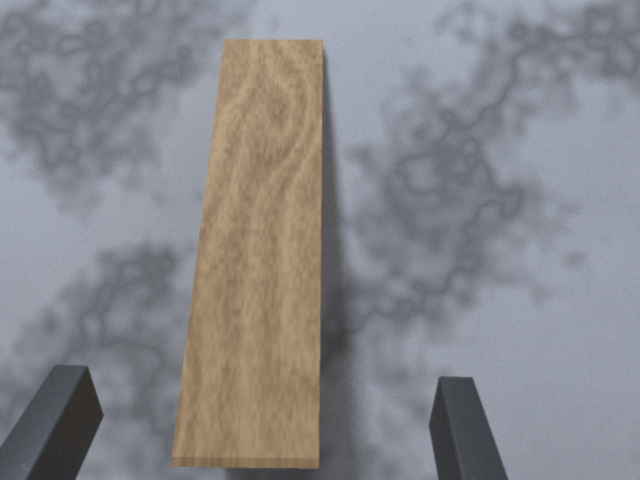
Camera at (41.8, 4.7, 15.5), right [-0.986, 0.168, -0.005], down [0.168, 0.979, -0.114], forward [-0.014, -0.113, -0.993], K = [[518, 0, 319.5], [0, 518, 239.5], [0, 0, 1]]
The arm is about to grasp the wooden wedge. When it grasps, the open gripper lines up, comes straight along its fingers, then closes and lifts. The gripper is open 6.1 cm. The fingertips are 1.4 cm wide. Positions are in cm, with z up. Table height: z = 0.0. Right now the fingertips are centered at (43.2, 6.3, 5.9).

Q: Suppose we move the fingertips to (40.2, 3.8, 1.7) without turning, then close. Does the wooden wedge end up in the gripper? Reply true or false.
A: false

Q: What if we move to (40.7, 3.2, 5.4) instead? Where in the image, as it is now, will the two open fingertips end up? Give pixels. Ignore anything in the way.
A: (213, 209) and (522, 217)

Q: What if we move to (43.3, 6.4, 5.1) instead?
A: (109, 394) and (421, 404)
